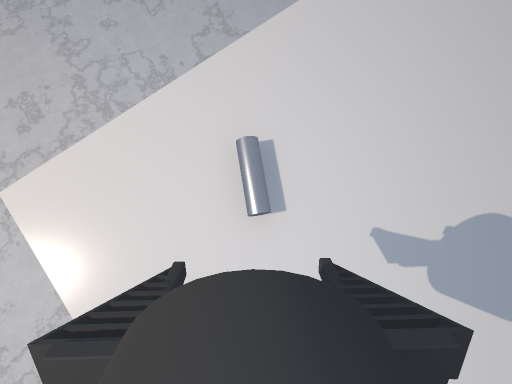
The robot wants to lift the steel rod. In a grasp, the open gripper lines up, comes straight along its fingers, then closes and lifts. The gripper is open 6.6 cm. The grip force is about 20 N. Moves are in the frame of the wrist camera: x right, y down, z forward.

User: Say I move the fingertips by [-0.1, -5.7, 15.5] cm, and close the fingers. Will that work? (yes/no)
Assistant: yes

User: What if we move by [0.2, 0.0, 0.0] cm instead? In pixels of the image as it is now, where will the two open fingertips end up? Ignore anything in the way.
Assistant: [189, 268] and [321, 264]

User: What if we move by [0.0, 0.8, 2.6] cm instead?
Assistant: [197, 268] and [308, 266]
